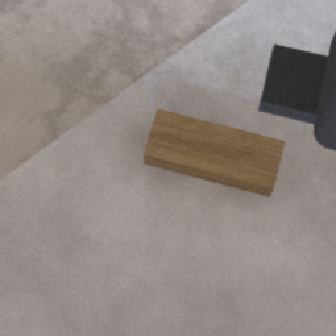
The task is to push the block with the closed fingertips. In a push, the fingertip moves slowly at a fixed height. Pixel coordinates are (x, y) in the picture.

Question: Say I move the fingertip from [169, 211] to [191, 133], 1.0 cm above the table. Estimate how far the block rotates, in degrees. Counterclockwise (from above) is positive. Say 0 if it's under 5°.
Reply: -41

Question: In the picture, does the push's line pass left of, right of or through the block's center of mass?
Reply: Left of it

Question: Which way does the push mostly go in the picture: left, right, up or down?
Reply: up
